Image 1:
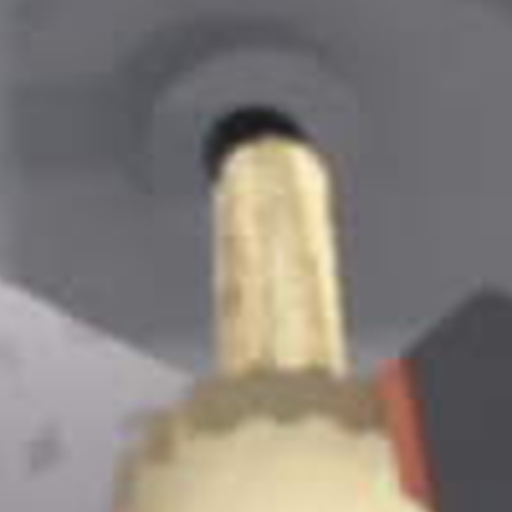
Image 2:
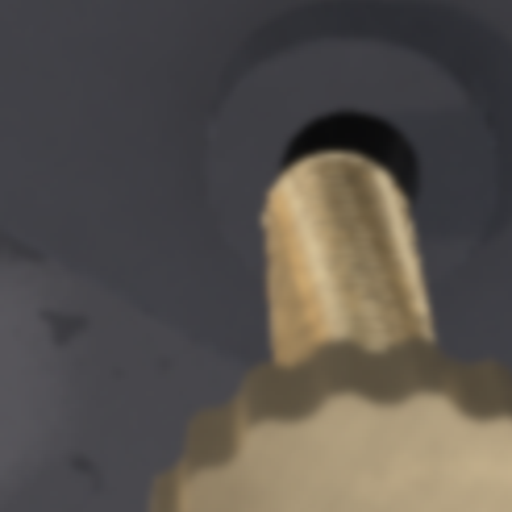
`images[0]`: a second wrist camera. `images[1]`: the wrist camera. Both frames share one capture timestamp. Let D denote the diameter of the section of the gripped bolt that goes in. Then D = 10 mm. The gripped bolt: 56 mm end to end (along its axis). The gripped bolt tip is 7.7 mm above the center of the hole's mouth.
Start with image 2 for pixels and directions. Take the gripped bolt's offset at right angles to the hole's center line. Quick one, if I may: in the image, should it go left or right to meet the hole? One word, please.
right

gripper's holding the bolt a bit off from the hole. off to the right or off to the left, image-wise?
to the left

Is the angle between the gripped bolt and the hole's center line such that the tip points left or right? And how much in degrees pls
3 degrees left

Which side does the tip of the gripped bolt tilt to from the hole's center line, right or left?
left

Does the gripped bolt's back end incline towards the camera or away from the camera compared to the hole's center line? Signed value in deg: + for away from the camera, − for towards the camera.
-3

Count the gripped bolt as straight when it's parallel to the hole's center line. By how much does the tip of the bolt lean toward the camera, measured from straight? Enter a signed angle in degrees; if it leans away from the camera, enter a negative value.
-3°

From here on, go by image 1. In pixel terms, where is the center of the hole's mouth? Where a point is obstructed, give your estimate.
[255, 152]

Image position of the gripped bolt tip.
[271, 185]

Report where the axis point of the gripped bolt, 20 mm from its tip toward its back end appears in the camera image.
[276, 294]

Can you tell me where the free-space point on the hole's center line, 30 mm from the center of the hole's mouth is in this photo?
[278, 298]

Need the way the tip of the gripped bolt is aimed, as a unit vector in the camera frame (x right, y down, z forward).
[0.14, -0.33, 0.93]

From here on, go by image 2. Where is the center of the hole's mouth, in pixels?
[349, 176]

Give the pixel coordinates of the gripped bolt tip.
[335, 217]

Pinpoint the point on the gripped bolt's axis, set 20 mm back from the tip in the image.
[351, 330]

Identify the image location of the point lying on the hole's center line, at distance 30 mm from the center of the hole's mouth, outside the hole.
[352, 360]

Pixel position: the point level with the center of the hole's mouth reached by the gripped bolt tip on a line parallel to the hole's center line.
[335, 176]

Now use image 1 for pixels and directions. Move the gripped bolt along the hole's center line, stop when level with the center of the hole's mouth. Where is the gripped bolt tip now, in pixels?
[265, 152]
